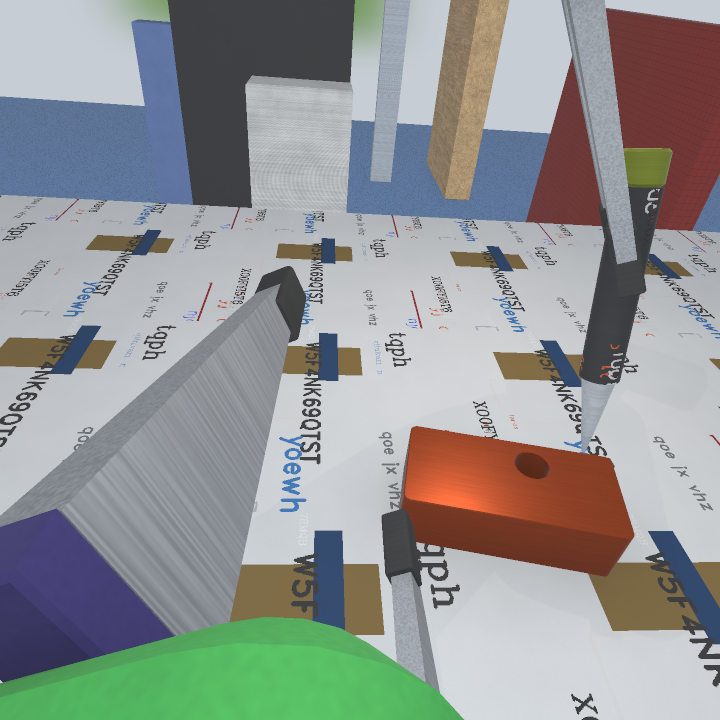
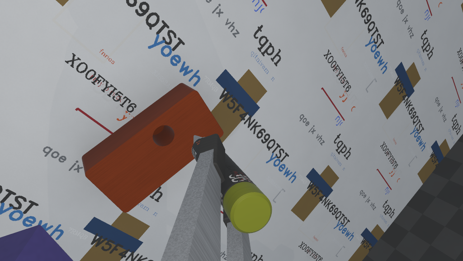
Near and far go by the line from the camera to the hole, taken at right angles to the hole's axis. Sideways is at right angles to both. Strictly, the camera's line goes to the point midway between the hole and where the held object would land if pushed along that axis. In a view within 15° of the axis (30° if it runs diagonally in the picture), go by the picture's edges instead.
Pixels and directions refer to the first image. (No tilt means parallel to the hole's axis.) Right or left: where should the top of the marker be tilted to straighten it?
right
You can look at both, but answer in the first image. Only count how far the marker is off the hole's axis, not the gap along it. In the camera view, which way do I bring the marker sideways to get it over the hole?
To the left
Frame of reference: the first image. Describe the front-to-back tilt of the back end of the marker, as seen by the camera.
Leaning away from the camera
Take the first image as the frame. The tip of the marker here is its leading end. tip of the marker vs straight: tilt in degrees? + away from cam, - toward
-10°
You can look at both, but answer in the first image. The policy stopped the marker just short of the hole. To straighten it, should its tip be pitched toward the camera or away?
Its tip should be pitched away from the camera.
